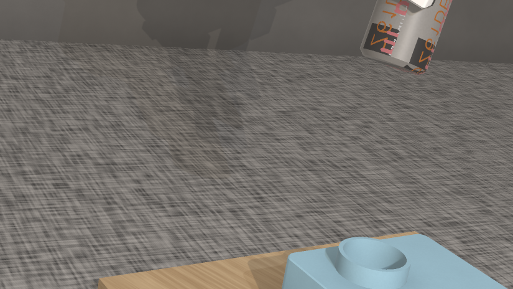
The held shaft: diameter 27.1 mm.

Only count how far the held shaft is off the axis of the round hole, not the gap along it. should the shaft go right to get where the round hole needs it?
yes

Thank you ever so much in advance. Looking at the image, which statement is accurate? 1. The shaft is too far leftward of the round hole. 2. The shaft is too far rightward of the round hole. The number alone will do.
1

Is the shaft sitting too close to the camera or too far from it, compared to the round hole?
Too close

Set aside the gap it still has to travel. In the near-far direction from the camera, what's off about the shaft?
It's too near the camera.

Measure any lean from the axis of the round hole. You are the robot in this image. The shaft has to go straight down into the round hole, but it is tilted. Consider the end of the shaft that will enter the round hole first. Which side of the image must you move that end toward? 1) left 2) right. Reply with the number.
2

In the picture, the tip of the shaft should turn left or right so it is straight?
right

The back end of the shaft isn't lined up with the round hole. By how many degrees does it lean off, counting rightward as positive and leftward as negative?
+7.4°

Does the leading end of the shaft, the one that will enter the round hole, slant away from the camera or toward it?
toward

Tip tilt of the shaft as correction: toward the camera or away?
As correction, the tip should be tilted 16.3° away from the camera.

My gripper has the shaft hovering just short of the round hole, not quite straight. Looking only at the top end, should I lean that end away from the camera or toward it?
Toward the camera.
